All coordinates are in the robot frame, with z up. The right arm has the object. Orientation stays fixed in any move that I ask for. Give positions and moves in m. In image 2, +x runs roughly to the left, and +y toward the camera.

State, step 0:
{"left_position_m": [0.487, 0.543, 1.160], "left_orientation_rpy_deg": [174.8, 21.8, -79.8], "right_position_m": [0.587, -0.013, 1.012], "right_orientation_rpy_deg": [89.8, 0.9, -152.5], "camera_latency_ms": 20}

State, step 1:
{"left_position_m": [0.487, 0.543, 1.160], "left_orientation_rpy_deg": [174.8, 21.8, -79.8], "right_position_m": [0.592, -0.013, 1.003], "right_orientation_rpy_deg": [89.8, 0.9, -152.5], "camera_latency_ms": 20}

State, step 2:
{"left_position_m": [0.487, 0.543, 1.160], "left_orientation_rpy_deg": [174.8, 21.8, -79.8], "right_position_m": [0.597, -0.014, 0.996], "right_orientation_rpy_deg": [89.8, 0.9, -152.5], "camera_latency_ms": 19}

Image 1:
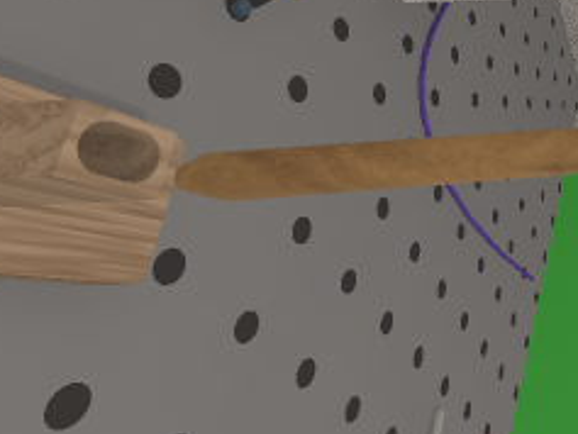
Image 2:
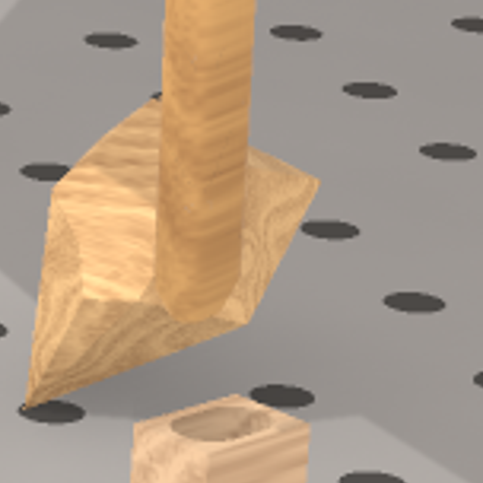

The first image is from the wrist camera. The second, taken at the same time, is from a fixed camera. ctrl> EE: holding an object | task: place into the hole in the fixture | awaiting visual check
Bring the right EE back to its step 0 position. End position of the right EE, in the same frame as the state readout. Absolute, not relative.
[0.587, -0.013, 1.012]
